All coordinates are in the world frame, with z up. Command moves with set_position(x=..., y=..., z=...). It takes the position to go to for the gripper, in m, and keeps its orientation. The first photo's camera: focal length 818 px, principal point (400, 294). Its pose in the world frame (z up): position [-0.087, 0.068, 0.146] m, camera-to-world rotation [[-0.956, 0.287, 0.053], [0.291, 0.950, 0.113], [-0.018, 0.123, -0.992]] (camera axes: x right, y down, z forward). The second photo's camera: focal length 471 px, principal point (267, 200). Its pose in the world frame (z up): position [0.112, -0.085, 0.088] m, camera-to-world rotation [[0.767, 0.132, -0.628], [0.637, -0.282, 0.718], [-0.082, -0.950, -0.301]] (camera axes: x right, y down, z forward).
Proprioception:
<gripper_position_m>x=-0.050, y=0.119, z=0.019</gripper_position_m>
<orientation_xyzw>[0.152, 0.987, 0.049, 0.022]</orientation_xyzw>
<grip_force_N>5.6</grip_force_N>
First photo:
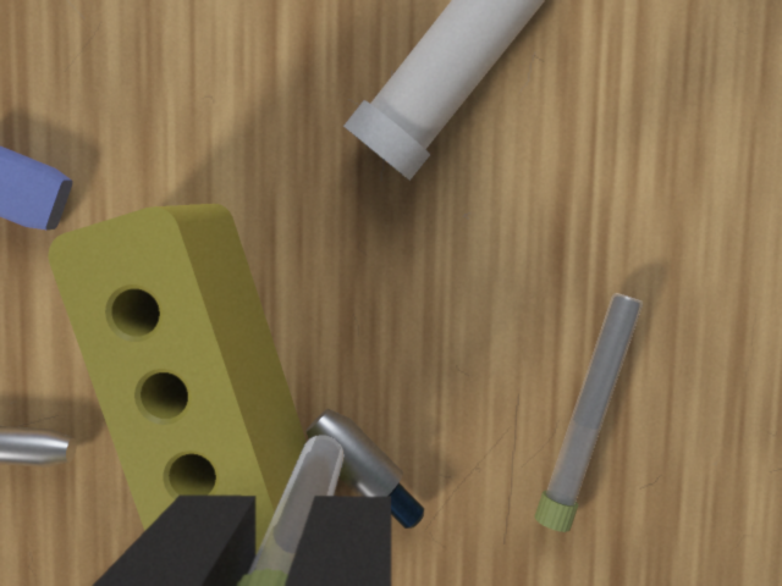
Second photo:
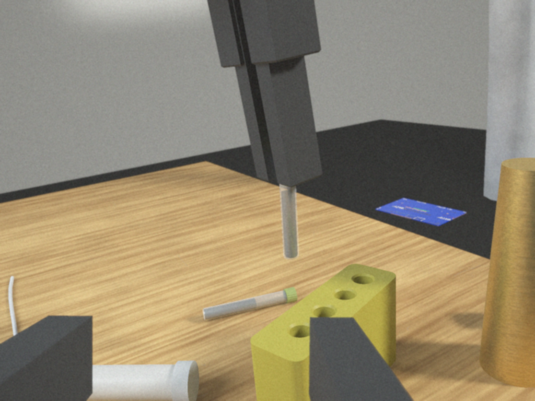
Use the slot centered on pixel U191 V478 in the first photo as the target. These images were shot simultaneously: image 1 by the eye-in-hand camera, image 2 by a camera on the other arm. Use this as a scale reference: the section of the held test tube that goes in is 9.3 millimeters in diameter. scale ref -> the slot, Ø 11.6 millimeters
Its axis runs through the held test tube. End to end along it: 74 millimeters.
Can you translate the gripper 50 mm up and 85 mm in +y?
set_position(x=-0.050, y=0.204, z=0.069)
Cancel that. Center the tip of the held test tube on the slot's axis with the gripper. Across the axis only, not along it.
set_position(x=-0.014, y=0.120, z=0.019)
